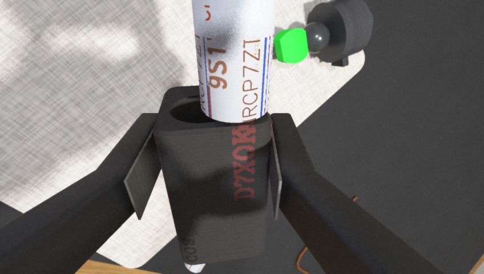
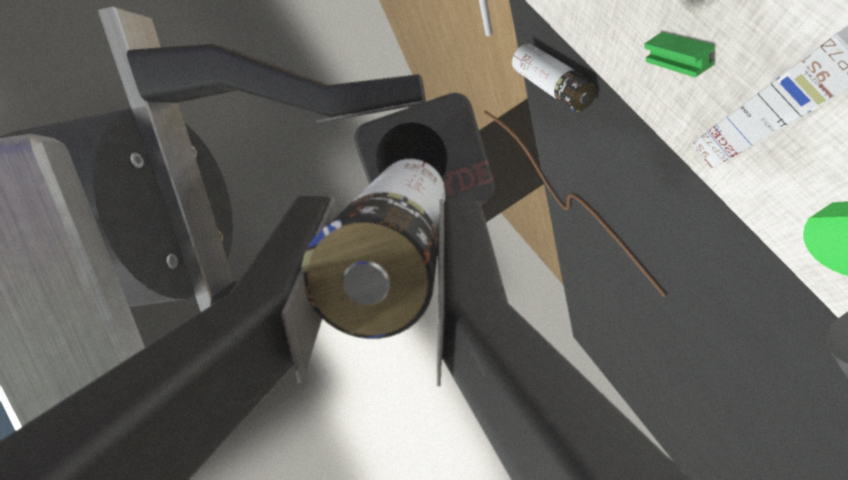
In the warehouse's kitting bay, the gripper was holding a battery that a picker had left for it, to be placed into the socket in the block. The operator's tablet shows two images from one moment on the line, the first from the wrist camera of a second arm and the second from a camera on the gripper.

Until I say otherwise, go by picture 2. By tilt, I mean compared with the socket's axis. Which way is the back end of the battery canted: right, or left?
It's canted left.

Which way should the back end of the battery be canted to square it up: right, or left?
It should be canted right.

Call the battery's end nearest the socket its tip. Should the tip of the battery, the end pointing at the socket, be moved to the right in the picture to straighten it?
No

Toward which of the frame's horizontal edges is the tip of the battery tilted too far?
Toward the top edge

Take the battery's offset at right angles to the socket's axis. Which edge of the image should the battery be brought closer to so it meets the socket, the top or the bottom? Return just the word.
top

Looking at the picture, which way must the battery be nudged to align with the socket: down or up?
Up
